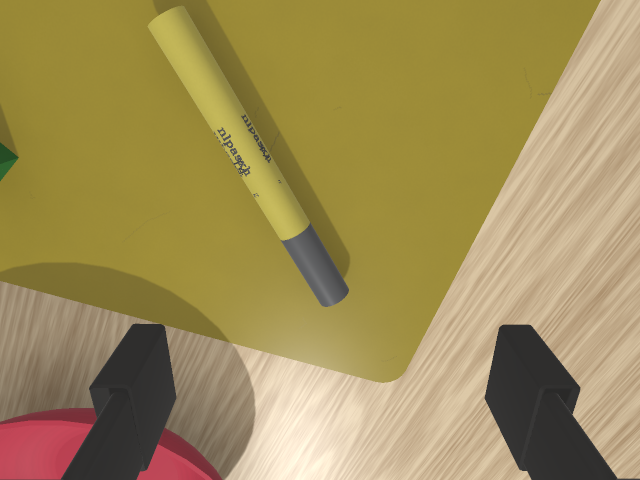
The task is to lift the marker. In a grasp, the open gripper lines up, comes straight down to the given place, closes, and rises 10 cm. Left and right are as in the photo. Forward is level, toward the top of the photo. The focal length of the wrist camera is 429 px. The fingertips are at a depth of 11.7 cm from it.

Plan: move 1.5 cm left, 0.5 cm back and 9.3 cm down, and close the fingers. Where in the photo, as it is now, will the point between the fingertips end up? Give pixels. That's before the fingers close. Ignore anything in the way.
(294, 242)

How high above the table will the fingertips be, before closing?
0.6 cm

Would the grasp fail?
No.

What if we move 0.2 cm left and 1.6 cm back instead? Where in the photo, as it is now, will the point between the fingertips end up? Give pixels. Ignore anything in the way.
(324, 406)

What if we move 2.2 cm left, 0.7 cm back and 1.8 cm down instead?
(259, 344)

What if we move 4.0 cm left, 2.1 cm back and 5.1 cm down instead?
(227, 320)
